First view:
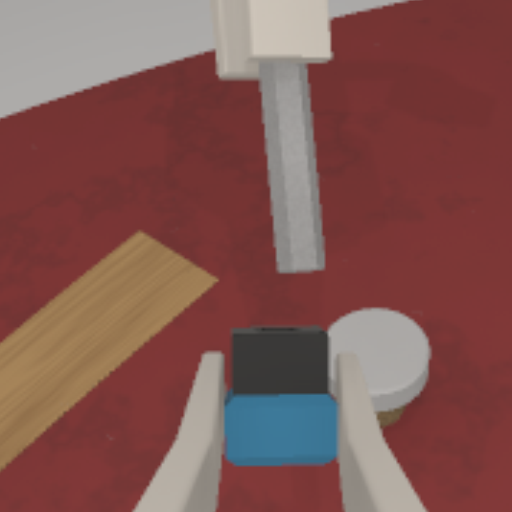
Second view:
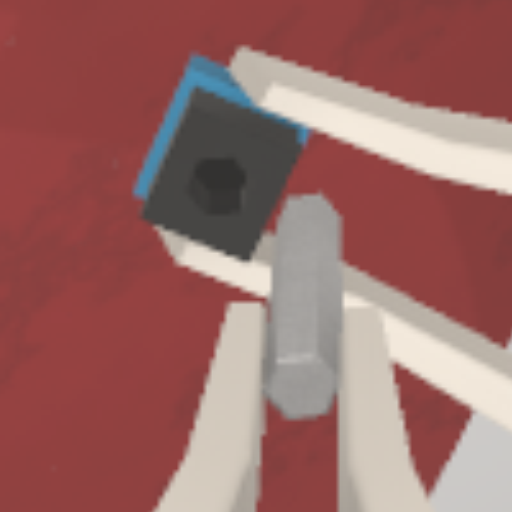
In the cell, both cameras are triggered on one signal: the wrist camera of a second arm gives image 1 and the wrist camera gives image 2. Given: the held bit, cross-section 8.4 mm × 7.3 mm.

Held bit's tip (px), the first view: [302, 271]
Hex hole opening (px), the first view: [277, 329]
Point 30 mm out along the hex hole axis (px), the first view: [274, 167]
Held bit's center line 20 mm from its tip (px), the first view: [291, 156]
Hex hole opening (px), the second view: [219, 186]
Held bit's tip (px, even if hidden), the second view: [308, 220]
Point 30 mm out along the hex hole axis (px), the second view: [208, 267]
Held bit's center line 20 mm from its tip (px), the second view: [305, 288]
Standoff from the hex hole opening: 10.6 mm
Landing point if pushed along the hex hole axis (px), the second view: [307, 193]
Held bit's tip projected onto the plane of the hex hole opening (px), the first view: [303, 333]
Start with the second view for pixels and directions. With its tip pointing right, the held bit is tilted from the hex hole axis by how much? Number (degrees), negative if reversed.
1
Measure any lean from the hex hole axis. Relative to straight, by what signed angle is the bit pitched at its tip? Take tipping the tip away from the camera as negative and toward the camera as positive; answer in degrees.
+4°
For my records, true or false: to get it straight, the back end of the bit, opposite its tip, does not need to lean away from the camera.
True
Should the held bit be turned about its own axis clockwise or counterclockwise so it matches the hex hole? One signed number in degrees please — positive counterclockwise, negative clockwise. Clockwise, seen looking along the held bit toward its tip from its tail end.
-4
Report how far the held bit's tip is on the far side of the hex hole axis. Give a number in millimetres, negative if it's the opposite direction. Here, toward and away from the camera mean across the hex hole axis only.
0.5
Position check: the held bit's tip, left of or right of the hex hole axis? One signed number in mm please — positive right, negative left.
11.7
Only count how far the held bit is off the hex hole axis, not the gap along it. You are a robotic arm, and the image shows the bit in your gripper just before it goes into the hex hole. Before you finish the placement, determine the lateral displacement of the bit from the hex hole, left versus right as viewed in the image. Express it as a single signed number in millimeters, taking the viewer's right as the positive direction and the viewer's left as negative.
+11.7 mm
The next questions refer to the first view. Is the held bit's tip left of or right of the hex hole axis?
Right
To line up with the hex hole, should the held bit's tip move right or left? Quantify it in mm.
4.6 mm left
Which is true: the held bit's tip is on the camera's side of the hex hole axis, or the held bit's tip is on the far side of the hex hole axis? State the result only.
Camera's side
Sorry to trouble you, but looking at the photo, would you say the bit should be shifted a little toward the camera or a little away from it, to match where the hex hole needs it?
away
